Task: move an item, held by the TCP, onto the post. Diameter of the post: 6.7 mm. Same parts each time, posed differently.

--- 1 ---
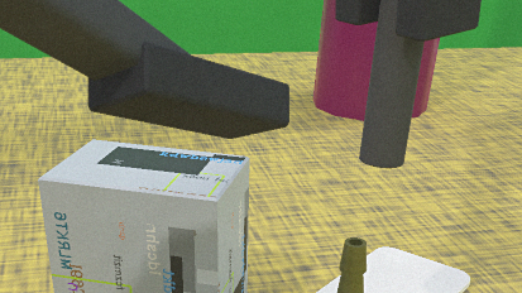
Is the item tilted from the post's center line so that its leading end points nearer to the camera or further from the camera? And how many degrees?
Nearer, 3°
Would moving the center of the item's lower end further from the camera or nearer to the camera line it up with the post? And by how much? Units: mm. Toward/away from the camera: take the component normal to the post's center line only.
Further, 3.1 mm

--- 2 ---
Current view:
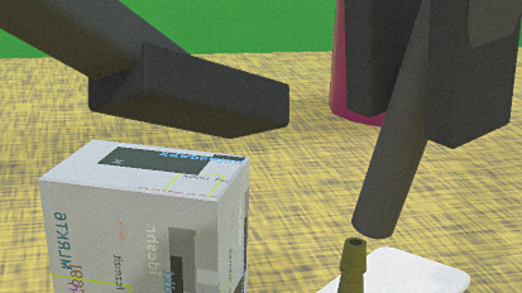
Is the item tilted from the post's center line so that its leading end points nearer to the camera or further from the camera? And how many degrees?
Further, 10°
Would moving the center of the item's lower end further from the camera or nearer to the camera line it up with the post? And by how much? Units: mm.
Further, 6.3 mm

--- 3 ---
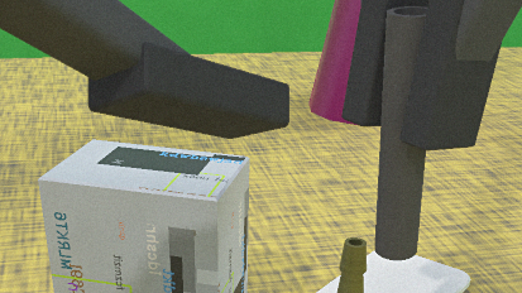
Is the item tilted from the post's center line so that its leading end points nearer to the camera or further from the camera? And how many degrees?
Further, 3°
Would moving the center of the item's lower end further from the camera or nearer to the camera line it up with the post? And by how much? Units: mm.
Further, 3.0 mm

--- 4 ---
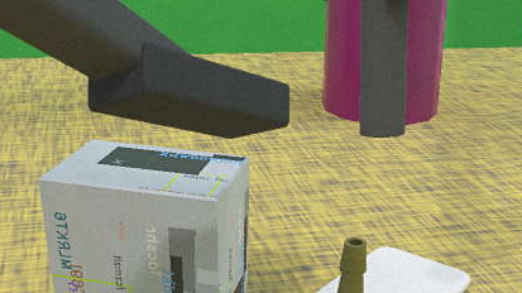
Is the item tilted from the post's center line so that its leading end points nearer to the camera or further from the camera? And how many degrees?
Nearer, 10°
